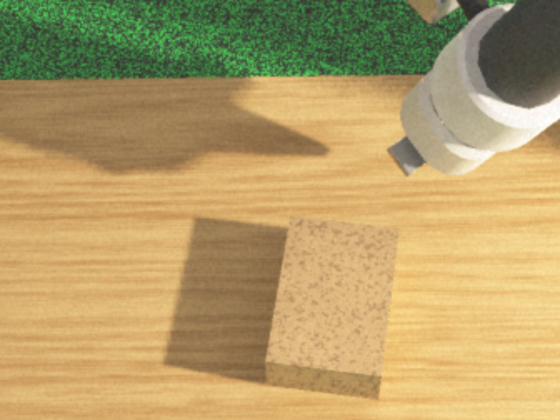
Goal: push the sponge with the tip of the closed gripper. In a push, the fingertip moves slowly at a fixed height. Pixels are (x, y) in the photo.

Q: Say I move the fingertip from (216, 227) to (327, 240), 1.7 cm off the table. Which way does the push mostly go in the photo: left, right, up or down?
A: right

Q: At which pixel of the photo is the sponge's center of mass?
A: (333, 306)

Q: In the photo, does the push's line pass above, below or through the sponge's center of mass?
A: Above it

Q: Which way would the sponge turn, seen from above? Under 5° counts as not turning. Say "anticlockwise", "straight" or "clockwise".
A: clockwise
